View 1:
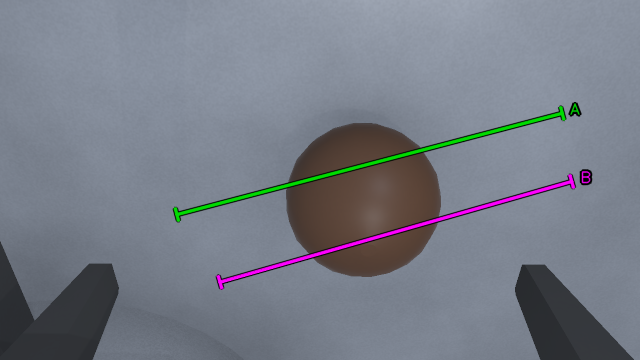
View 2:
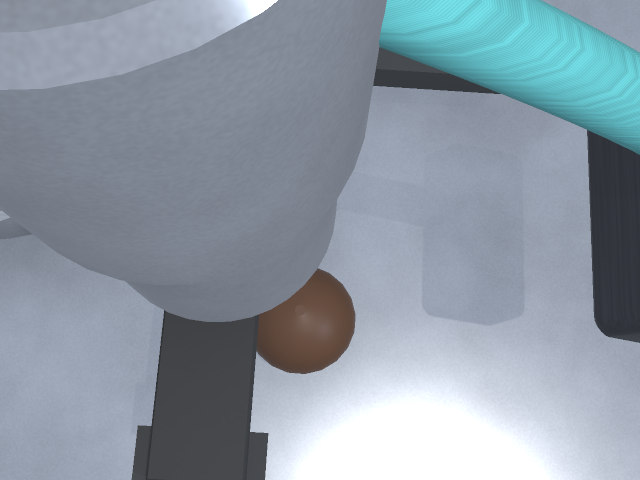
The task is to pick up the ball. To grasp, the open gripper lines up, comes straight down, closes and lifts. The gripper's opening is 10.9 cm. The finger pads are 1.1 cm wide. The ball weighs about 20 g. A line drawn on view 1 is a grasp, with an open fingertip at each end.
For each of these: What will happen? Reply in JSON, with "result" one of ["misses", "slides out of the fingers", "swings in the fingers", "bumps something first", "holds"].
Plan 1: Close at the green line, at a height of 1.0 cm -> {"result": "holds"}
